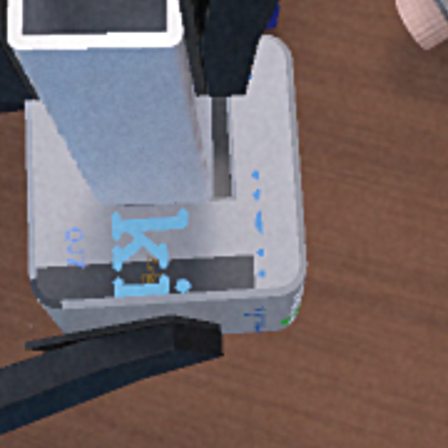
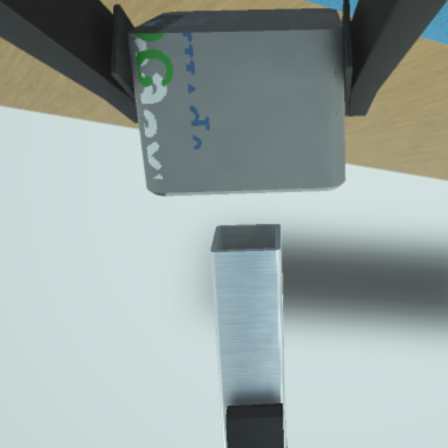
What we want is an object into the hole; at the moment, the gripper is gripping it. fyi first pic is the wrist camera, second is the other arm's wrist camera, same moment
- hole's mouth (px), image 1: (174, 146)
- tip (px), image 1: (153, 146)
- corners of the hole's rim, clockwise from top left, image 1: (118, 98), (225, 92), (232, 195), (122, 202)
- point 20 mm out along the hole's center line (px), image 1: (168, 113)
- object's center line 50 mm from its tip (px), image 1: (121, 47)
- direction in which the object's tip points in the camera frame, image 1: [-0.01, 0.21, 0.98]
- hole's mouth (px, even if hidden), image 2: (266, 160)
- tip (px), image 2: (247, 237)
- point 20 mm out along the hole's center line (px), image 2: (270, 223)
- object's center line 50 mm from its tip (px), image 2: (253, 379)
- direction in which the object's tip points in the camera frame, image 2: [0.00, -0.95, -0.32]
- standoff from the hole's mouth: 23.0 mm
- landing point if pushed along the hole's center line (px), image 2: (241, 164)
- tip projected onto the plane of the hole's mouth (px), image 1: (161, 182)
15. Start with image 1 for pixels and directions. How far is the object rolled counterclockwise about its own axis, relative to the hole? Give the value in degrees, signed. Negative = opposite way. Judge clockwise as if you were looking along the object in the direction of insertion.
-2
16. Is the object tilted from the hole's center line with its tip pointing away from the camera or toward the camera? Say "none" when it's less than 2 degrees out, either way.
none
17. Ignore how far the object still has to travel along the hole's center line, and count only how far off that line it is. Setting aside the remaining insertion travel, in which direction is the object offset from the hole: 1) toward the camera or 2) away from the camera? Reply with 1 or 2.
1
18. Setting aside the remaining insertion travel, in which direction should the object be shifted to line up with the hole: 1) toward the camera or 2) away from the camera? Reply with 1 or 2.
2
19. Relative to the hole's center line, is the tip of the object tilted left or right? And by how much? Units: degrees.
right, 1 degree
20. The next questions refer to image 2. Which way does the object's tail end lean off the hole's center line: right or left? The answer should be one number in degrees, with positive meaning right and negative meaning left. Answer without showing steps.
-1
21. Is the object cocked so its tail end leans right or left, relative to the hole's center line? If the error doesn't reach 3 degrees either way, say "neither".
neither
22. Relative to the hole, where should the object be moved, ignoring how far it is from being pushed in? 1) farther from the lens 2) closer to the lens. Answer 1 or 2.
1
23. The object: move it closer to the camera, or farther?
Farther
